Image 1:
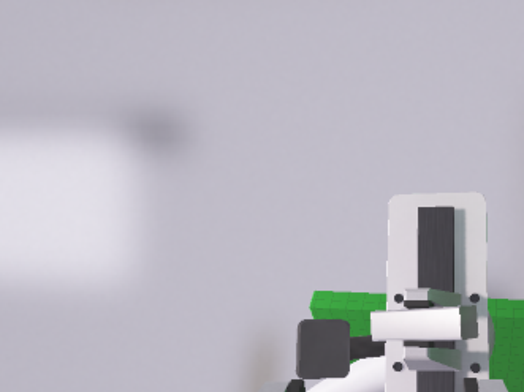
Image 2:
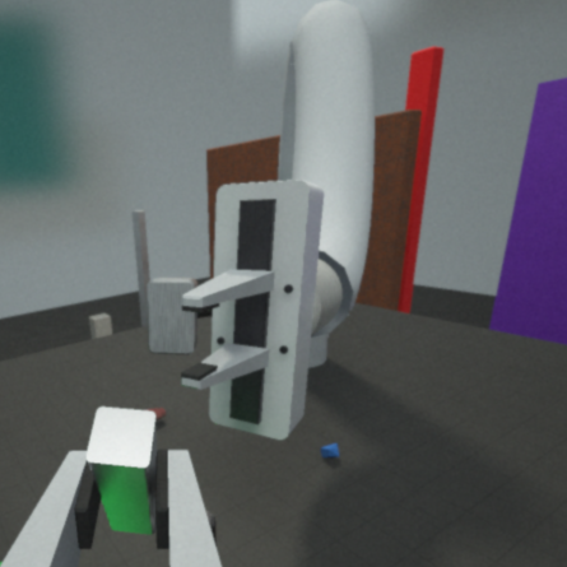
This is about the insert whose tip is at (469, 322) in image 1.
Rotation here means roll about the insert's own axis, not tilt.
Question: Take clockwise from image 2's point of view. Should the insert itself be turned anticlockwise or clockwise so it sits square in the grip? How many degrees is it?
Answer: 7° anticlockwise
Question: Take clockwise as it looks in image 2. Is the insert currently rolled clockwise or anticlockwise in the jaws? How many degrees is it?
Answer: 7° clockwise
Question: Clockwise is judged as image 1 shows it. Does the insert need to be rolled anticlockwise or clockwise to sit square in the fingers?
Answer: Clockwise
